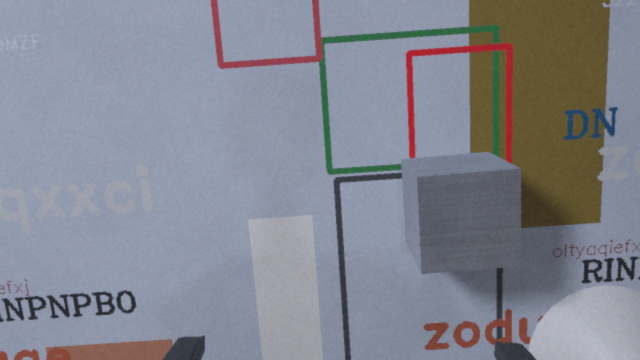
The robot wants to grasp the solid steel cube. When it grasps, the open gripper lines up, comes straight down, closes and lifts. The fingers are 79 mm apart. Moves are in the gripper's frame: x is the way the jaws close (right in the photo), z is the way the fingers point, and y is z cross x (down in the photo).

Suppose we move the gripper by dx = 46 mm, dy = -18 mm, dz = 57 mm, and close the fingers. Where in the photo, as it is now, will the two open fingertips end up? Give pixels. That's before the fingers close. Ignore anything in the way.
(360, 221) and (572, 226)

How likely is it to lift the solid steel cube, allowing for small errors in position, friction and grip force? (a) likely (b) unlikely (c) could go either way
a

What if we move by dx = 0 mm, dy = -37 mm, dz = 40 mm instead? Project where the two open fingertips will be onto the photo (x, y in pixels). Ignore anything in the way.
(227, 179) and (465, 183)

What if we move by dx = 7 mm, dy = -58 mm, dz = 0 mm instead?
(226, 130) and (542, 136)
